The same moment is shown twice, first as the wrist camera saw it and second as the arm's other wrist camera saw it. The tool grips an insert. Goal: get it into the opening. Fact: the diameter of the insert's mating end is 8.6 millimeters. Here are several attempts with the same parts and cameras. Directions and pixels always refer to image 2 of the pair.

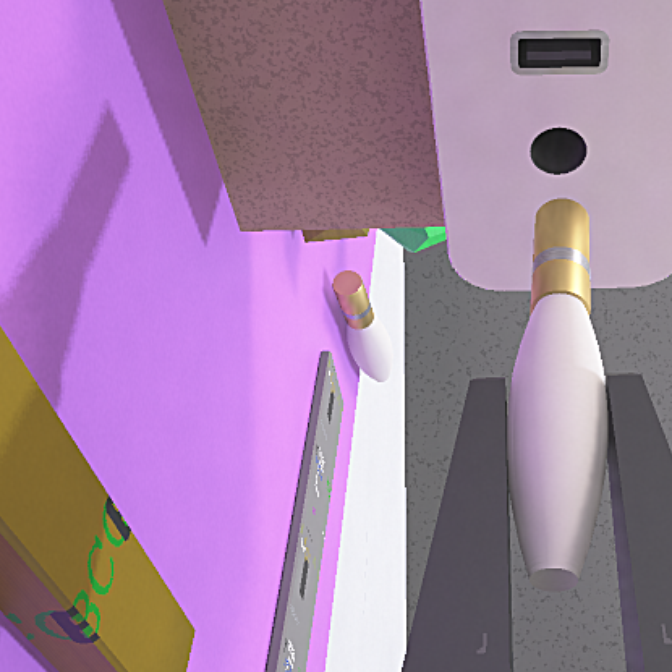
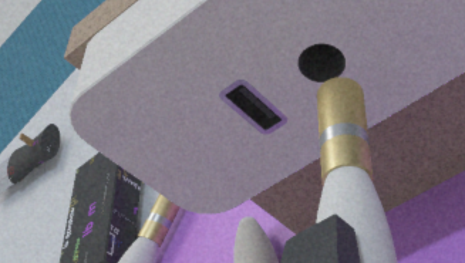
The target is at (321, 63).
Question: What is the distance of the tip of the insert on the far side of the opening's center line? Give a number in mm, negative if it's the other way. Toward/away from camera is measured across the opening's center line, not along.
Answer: -2
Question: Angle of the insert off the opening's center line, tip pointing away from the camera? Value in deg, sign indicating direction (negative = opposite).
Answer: -4.0
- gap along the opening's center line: 12 mm

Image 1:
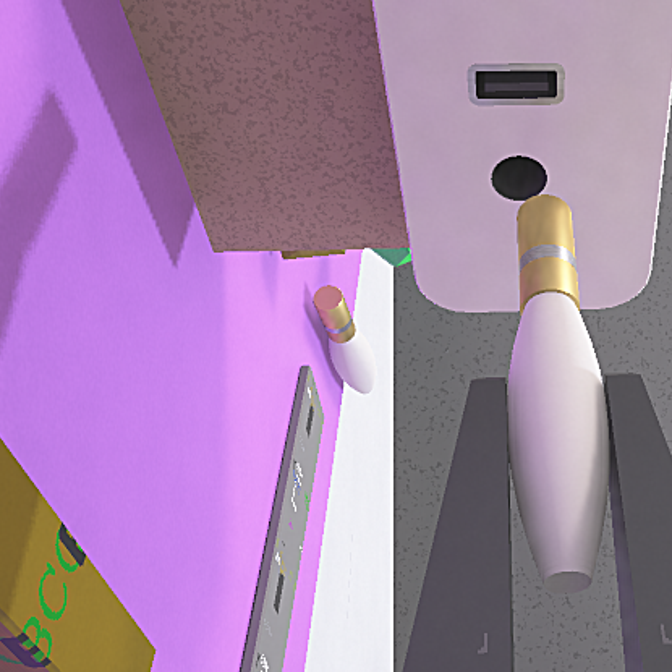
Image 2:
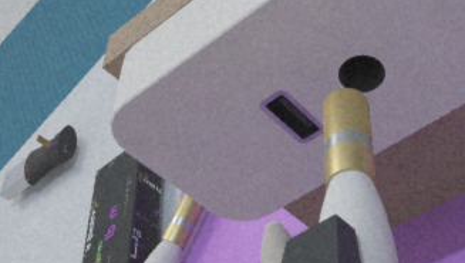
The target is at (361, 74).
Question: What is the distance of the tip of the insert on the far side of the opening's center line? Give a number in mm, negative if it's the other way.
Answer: -2
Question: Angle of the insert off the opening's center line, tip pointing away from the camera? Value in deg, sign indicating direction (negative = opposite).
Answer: 0.3
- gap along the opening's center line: 11 mm

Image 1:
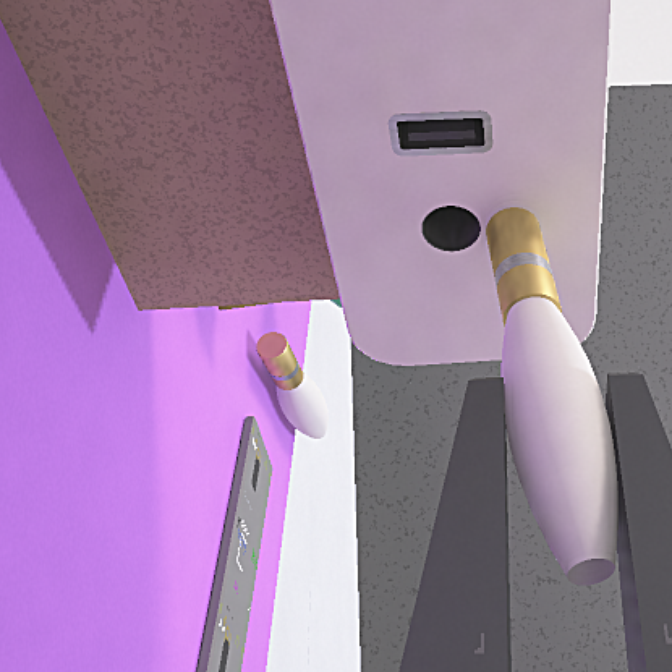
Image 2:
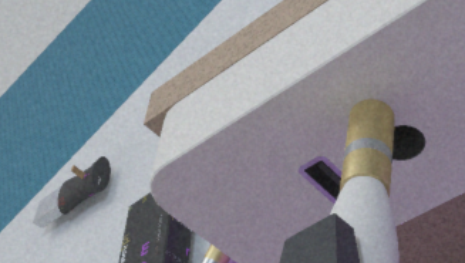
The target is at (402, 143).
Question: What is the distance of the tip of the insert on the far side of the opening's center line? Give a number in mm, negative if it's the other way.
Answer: -8
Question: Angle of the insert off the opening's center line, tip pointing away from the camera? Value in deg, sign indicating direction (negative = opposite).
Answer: 2.5
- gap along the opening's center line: 1 mm

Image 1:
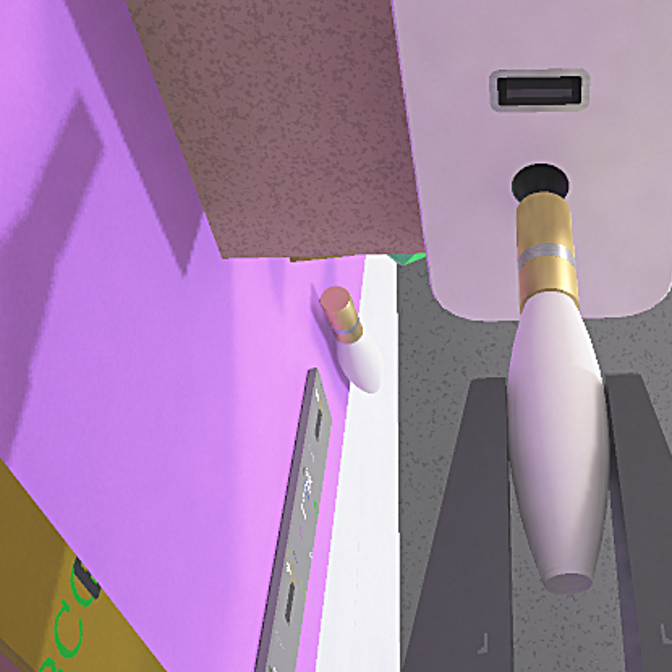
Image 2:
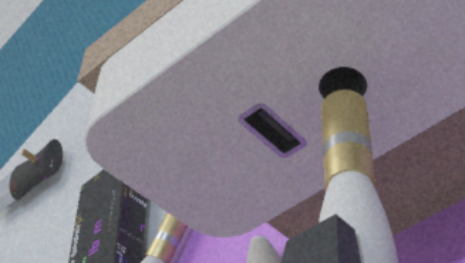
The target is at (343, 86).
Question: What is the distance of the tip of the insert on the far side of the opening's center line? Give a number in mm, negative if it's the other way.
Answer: 0
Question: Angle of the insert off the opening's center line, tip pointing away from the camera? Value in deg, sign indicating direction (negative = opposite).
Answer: 0.3
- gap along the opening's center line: 6 mm

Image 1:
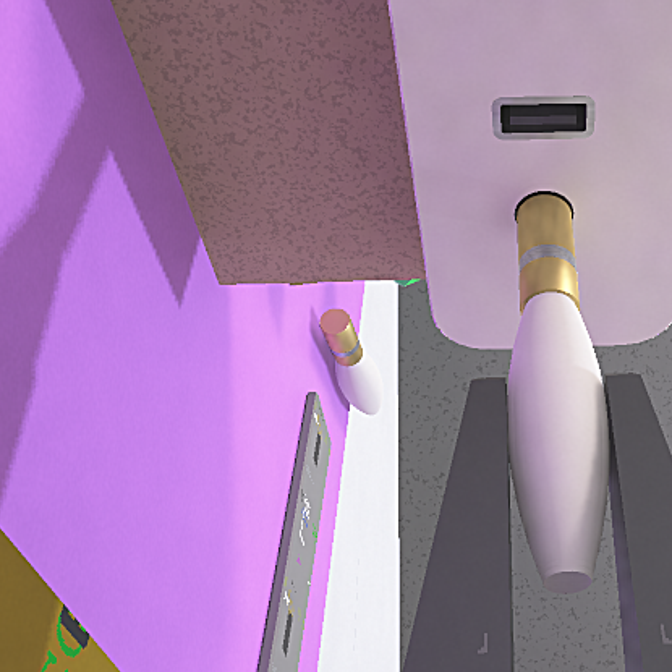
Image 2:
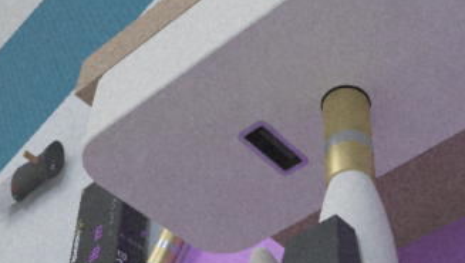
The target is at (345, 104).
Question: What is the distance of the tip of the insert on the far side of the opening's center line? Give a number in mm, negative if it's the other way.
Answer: 0
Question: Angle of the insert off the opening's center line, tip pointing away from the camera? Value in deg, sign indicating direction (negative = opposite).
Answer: 0.0
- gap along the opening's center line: 0 mm
